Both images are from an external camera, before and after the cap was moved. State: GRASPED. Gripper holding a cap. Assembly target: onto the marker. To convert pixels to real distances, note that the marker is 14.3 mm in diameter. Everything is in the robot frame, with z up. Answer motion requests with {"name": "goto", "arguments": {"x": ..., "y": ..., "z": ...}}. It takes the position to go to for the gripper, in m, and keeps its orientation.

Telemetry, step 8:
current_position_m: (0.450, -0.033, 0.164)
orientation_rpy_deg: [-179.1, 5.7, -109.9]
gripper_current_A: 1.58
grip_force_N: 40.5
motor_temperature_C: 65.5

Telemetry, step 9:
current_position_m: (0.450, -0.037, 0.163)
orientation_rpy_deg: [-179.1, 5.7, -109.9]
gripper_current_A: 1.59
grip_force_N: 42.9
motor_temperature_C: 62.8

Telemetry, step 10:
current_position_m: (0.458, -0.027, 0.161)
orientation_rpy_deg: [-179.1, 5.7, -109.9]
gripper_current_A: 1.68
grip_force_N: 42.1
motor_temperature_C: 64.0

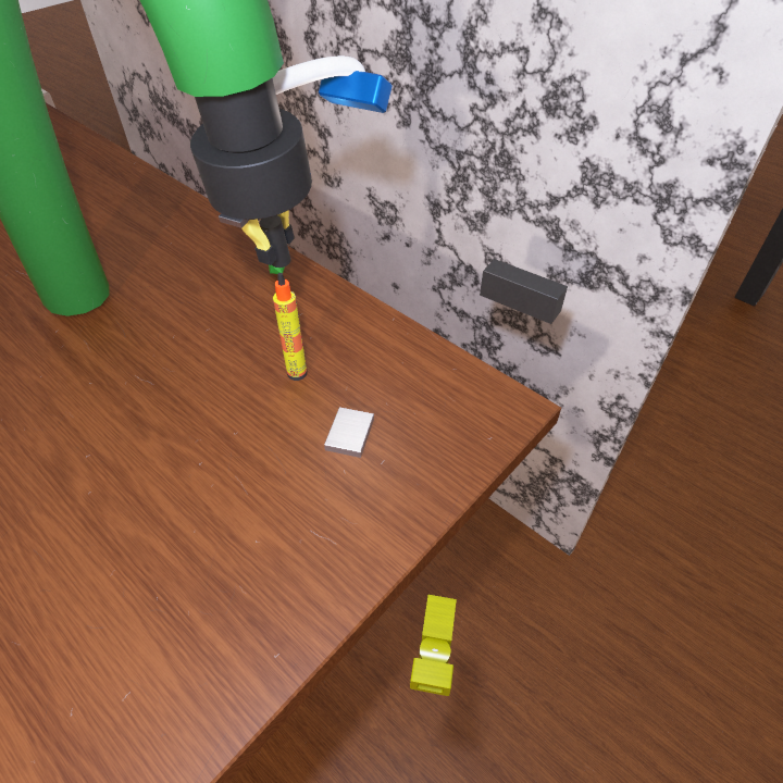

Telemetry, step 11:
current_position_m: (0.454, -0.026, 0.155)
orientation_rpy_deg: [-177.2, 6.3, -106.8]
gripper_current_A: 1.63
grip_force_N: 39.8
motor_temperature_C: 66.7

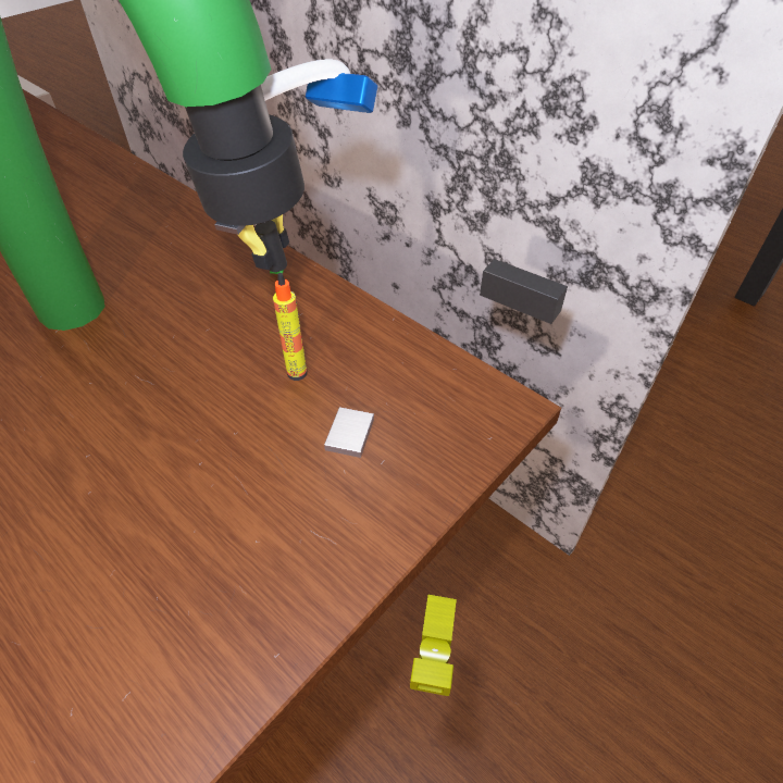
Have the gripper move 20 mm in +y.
{"name": "goto", "arguments": {"x": 0.454, "y": -0.006, "z": 0.155}}

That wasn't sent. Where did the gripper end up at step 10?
(0.458, -0.027, 0.161)
